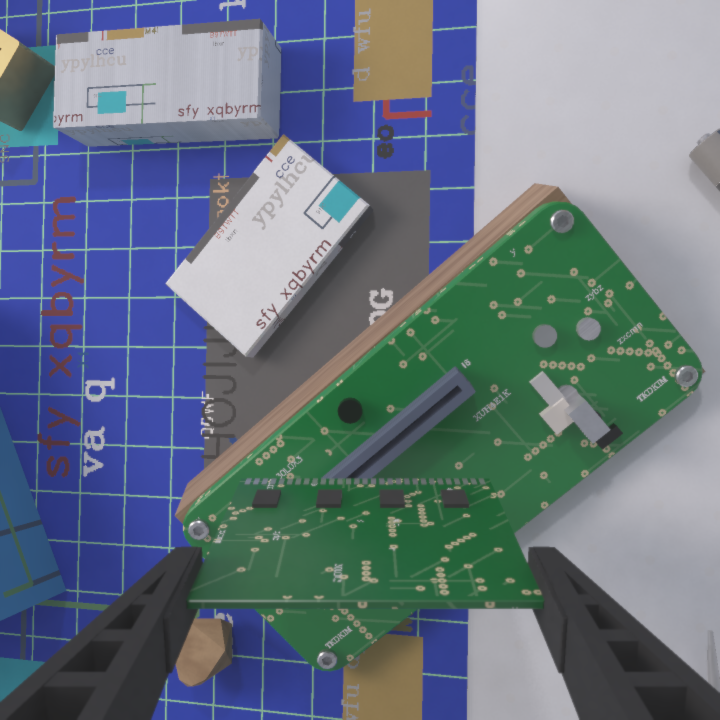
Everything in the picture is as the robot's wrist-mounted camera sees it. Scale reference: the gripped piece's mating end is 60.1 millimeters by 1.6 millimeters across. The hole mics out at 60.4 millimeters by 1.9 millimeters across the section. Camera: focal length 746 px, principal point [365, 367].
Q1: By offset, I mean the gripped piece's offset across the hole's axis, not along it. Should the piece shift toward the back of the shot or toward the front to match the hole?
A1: Toward the front
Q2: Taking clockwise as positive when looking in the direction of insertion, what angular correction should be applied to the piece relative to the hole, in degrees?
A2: -41°
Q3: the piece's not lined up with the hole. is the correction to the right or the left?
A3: to the right
